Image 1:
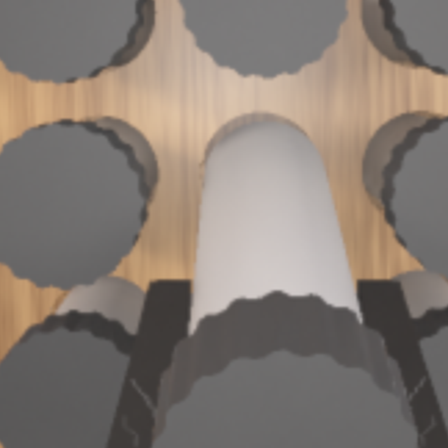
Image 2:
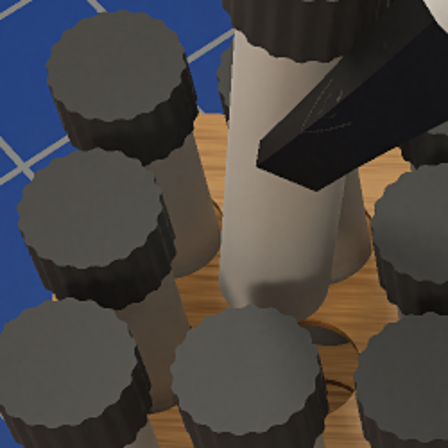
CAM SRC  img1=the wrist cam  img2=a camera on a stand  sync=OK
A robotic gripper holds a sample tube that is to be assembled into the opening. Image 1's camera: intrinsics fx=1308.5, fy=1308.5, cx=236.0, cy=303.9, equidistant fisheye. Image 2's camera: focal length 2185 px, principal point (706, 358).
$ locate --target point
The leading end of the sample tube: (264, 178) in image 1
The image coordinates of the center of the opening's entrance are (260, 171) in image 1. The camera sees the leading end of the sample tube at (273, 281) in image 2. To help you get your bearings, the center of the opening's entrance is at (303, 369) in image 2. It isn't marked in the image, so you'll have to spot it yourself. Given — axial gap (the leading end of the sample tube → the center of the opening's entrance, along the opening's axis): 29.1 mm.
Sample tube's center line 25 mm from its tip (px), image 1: (268, 231)
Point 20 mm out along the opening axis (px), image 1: (262, 182)
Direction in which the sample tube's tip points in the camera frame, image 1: [0.00, -0.35, 0.94]
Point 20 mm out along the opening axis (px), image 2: (289, 311)
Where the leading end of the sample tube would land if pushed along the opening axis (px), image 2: (295, 368)
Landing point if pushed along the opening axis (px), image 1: (260, 163)
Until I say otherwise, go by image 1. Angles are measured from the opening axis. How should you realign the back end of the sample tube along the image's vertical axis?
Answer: Tilt it up
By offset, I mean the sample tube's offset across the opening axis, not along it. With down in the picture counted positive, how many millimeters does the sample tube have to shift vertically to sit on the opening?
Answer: 1.4 mm
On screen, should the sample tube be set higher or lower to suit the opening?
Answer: lower
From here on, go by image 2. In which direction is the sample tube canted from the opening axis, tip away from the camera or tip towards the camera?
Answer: Away
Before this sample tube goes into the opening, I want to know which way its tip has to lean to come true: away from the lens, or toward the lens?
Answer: Toward the lens
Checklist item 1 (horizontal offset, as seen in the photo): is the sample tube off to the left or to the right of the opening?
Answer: Left
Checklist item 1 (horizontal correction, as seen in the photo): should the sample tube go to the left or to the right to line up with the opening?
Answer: Right
